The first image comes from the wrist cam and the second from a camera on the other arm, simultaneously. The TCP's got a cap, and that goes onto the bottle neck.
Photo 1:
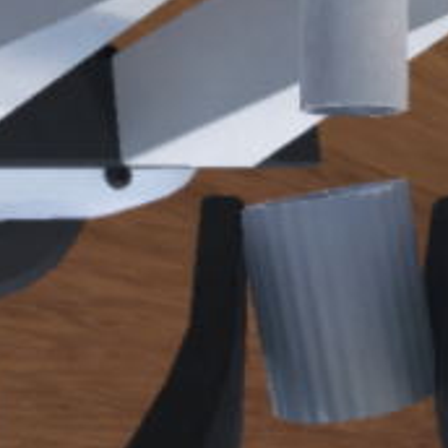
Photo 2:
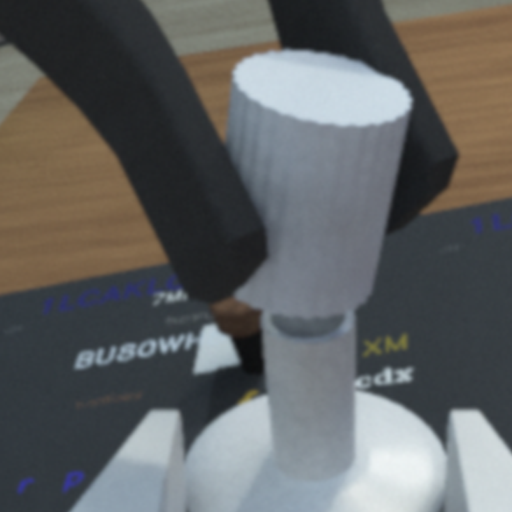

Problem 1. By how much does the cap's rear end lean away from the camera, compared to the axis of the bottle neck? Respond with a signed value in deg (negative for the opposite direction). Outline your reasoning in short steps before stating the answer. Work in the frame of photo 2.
If it were straight, the cap would be seen about 57° from end-on
It's seen about 60° from end-on
Its rear end leans 60 - 57 = 3° away from the camera, so its leading end points towards the camera
Answer: +3
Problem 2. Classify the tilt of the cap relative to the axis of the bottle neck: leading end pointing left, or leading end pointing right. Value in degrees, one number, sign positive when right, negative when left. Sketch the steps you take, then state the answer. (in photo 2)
Leading end at [292, 273]
20 mm back along its center line: [322, 87]
If it were straight, that would be at [282, 89]
The difference has a component of 40.6 px right
At about 10.87 px/mm, that's 40.6 / 10.87 = 3.7 mm
Its rear end leans asin(3.7 / 20) = 11° that way, so its leading end points left
Answer: -11
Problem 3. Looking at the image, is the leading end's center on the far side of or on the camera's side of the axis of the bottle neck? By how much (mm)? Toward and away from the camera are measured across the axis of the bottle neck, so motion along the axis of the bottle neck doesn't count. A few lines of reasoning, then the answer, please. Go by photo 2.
Photo 2: leading end at [292, 273], bottle neck at [308, 315]
Photo 1: leading end at [320, 194], bottle neck at [353, 111]
Let g be the gap along the axis, d the offset away from photo 2's camera, and s the offset to the right in photo 2
s ≈ -1.4 mm
In photo 2 it looks 4.4 mm out along the axis: 0.81 g + 0.58 d = 4.4
In photo 1 it looks 7.9 mm out along the axis: 0.99 g - 0.09 d + 0.06 s = 7.9
Solving: g = 7.8 mm, d = -3.3 mm
Answer: 3.3 mm to the camera's side
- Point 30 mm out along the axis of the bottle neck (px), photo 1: [351, 428]
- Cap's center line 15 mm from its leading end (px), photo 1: [347, 345]
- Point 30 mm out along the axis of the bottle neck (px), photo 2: [296, 50]
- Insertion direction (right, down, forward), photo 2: [0.03, 0.76, 0.65]
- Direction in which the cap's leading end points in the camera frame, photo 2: [-0.16, 0.79, 0.60]
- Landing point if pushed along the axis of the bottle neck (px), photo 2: [295, 334]
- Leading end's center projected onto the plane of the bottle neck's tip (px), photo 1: [320, 113]
